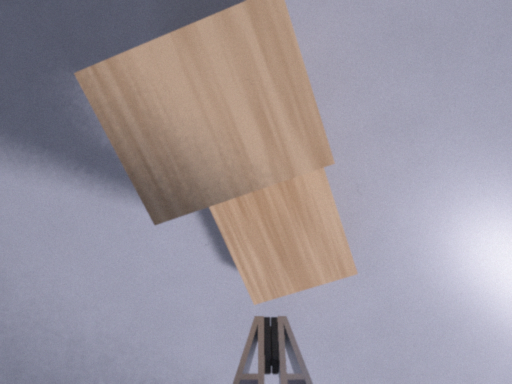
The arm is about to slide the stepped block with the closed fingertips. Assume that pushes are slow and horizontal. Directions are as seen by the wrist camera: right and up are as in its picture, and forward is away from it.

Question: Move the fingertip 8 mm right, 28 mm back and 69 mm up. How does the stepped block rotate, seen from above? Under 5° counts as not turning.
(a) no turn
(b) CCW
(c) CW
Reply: b

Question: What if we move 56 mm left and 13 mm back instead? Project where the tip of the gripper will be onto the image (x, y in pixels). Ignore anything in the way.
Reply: (73, 340)

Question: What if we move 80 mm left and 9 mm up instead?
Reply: (18, 297)
